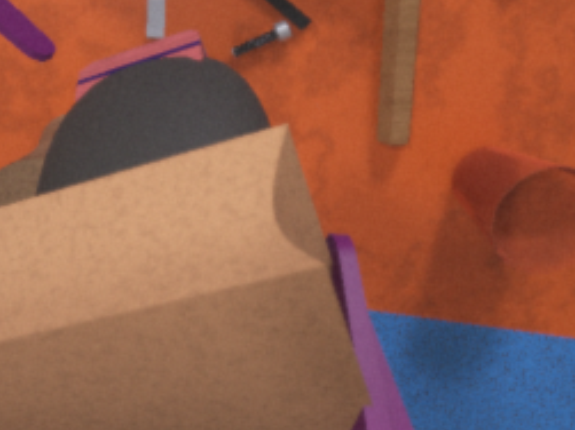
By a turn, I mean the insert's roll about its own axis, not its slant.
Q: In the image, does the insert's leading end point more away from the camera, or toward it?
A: away
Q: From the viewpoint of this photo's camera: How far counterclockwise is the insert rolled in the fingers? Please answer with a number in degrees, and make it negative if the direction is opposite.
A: 22
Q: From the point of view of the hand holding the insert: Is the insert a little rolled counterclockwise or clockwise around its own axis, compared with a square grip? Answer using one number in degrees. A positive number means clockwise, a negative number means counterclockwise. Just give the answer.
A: -22
